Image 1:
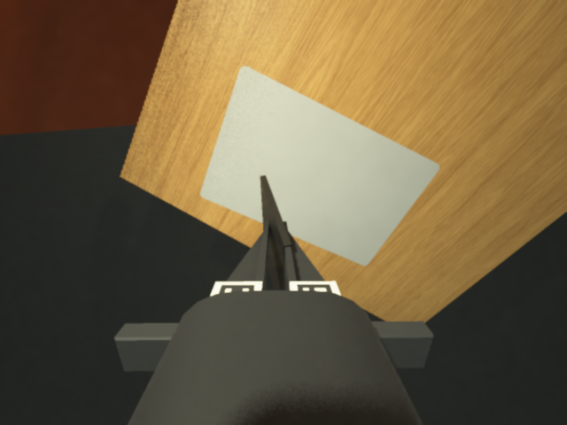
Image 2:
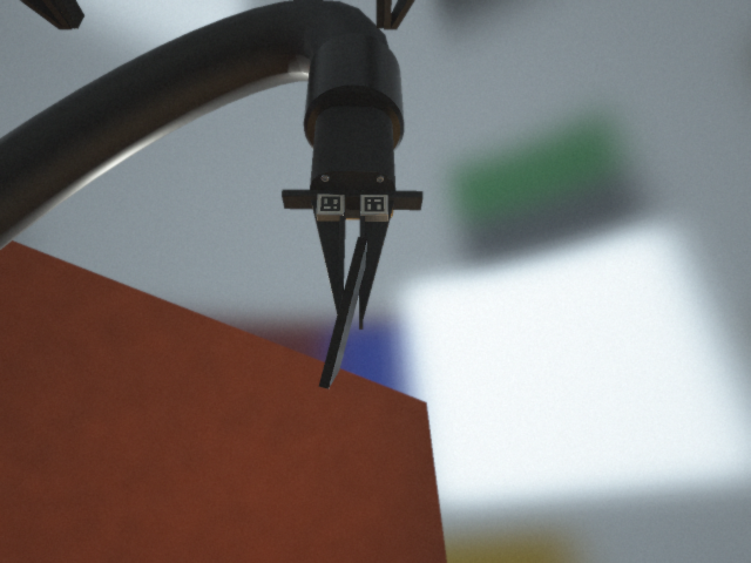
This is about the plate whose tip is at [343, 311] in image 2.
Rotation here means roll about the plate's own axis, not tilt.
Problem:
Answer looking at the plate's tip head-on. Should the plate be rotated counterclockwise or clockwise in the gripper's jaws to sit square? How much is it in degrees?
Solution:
Counterclockwise, 14 degrees
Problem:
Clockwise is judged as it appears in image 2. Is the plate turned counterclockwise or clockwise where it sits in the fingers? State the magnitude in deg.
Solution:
Clockwise, 14 degrees
